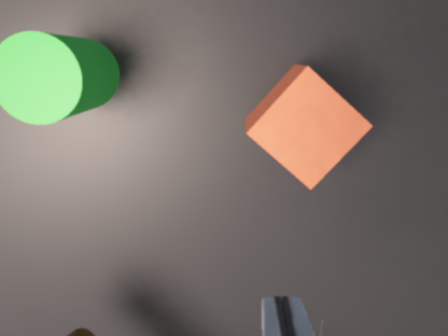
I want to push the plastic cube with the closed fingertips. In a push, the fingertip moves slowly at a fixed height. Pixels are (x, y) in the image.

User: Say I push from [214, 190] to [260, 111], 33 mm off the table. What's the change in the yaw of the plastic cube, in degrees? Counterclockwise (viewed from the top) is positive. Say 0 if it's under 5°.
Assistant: -27
